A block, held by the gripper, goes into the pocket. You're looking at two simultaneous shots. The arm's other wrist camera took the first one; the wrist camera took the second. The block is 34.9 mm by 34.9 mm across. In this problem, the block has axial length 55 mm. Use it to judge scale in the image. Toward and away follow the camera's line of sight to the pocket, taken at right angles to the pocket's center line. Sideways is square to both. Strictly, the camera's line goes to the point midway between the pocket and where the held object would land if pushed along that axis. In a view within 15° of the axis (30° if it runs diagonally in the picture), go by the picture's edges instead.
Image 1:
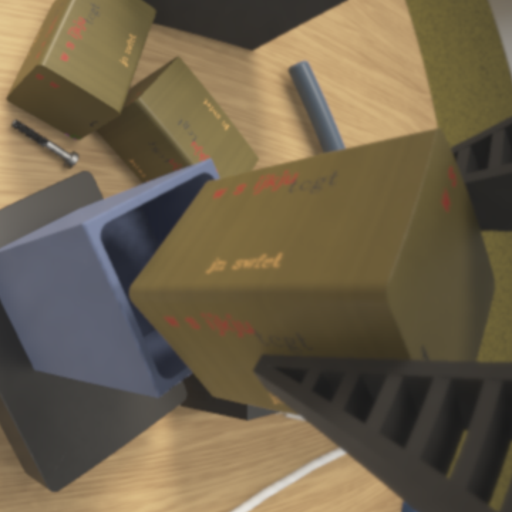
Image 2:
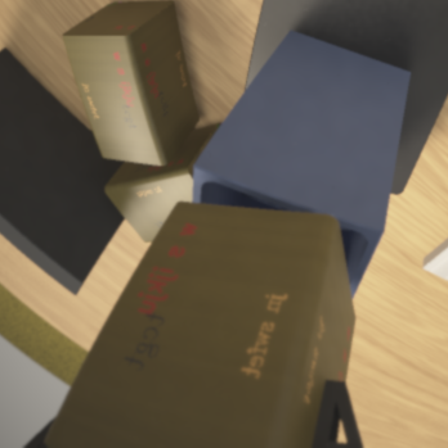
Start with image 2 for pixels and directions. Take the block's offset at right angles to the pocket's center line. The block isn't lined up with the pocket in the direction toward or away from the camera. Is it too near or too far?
Too near
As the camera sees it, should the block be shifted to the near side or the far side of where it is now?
the far side
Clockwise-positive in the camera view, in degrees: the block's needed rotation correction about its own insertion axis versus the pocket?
21°
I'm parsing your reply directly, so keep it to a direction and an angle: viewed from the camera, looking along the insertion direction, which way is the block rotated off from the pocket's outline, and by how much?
counterclockwise 21°
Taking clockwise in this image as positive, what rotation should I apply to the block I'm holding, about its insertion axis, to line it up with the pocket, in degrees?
+21°
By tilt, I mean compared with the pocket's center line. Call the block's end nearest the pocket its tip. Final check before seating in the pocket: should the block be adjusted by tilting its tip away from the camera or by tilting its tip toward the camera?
It should be adjusted by tilting its tip 3° toward the camera.
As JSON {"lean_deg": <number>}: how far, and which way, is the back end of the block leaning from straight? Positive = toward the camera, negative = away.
{"lean_deg": 3}
